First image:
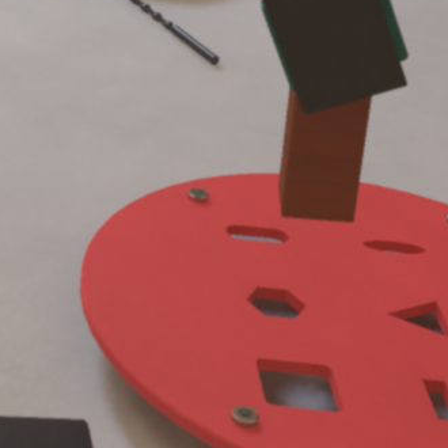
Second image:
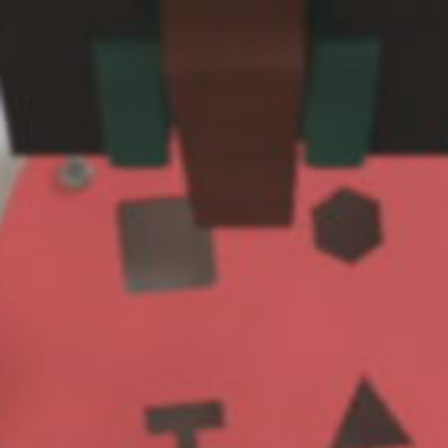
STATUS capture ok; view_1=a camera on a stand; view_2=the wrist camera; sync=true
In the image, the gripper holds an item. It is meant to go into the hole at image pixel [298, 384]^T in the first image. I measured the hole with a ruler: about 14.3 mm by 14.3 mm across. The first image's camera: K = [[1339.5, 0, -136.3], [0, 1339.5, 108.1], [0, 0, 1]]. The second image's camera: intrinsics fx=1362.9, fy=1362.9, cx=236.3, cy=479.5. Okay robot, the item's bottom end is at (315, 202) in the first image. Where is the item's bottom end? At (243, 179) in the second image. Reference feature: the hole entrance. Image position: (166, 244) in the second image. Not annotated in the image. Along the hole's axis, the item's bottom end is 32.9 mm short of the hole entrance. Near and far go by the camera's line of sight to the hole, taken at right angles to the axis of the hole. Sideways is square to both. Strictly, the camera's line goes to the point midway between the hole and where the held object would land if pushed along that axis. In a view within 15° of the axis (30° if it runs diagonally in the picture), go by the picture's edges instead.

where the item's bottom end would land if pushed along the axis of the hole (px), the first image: (282, 347)
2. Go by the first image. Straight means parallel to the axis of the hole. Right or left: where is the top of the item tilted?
left
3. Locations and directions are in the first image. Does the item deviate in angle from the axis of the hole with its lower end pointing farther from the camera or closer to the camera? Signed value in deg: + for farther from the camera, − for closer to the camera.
2
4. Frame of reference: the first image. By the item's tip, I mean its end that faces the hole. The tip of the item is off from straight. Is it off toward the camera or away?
away
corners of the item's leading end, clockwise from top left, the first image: (277, 183), (347, 188), (354, 223), (281, 217)
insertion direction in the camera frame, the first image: [-0.04, 0.90, 0.44]
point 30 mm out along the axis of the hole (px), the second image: (154, 202)
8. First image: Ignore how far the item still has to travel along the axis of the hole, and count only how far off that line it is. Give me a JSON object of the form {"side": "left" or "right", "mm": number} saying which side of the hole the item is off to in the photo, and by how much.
{"side": "left", "mm": 4.3}
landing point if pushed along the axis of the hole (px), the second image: (241, 228)
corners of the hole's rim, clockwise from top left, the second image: (113, 201), (208, 191), (218, 286), (123, 296)
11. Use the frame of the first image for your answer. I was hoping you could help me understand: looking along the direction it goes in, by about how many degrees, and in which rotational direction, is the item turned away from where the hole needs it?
6° clockwise
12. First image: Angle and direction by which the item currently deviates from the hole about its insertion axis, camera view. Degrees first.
6° clockwise
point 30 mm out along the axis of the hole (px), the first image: (330, 249)
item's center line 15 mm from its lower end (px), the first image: (324, 130)
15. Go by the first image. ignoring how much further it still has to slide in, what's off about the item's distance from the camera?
it's too far
